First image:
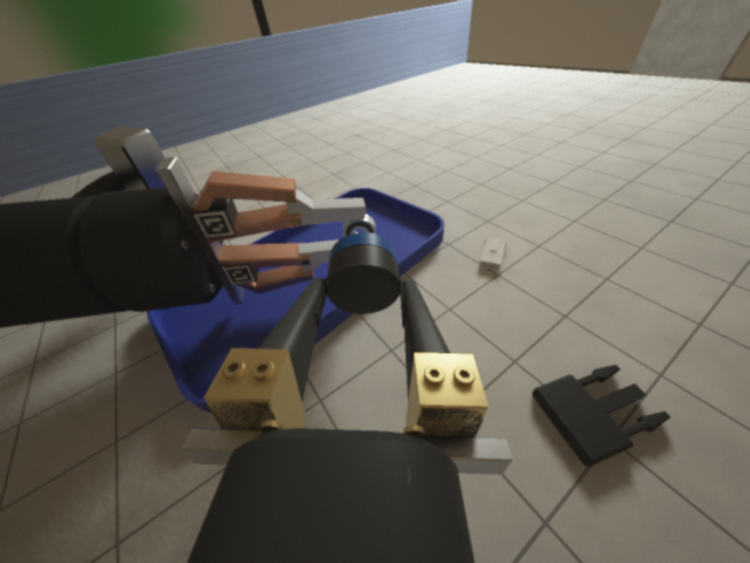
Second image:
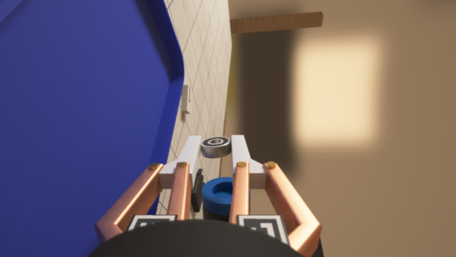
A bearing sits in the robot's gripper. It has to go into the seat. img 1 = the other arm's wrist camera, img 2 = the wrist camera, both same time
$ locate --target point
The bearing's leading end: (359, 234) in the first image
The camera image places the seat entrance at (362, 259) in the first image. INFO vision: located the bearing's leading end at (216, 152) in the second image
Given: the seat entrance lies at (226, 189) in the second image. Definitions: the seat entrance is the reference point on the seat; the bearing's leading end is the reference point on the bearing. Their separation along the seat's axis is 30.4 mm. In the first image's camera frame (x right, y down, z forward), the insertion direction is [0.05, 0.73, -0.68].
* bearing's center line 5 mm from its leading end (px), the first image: (359, 229)
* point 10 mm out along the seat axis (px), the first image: (362, 247)
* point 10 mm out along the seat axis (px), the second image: (226, 177)
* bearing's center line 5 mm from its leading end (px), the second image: (215, 145)
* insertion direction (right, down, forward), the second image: [0.02, 0.96, 0.29]
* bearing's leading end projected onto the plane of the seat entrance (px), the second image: (217, 190)
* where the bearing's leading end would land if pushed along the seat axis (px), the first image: (360, 267)
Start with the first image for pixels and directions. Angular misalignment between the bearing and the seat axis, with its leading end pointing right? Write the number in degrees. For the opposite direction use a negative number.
-0.1
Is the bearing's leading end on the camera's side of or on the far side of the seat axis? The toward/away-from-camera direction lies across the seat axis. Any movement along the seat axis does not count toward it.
far side
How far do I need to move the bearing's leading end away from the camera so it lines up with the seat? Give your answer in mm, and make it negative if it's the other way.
-6.3
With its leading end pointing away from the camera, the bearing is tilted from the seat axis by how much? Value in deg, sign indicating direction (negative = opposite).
-5.0
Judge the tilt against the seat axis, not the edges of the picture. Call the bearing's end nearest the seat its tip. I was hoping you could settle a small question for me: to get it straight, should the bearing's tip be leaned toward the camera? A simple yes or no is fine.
No
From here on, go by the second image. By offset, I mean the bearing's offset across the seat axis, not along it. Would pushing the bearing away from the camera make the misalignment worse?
No
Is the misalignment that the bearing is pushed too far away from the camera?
No
